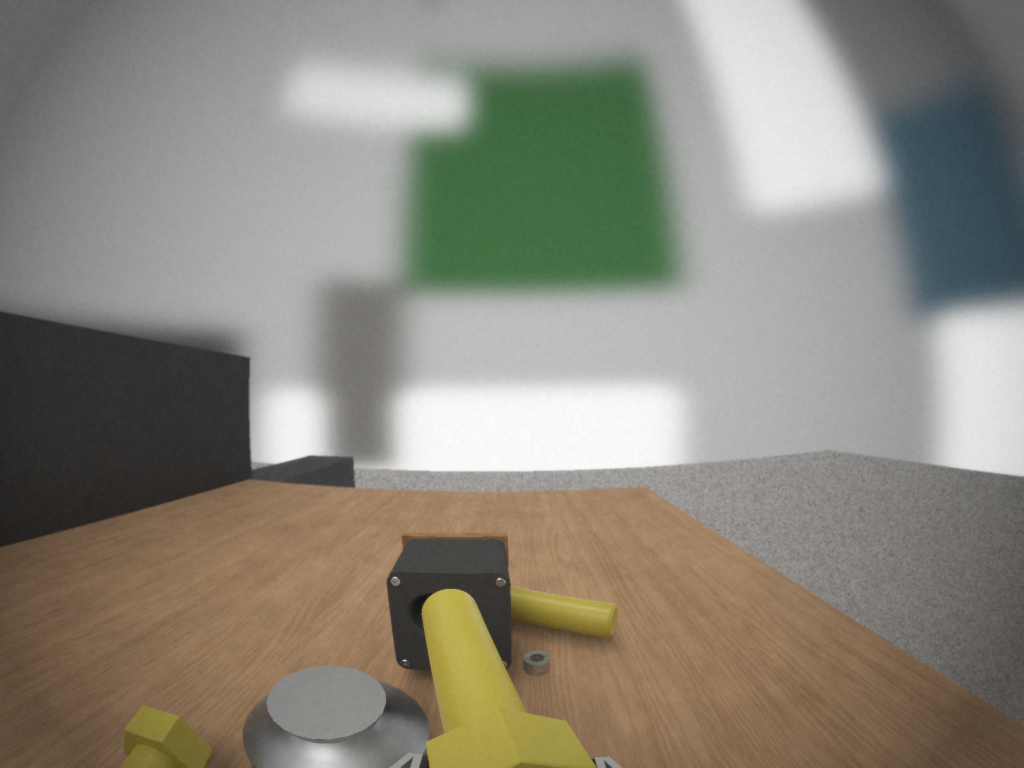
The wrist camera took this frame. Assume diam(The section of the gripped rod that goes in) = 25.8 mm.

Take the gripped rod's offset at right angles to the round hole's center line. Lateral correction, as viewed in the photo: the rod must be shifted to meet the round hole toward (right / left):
Left

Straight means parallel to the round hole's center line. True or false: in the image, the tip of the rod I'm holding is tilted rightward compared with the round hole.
False

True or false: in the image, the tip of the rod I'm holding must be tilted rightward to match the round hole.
True

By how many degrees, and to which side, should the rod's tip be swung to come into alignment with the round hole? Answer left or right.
12 degrees, right

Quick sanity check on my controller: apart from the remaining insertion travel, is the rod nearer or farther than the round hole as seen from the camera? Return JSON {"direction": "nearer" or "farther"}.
{"direction": "nearer"}

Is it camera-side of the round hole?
Yes.

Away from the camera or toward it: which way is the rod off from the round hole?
toward
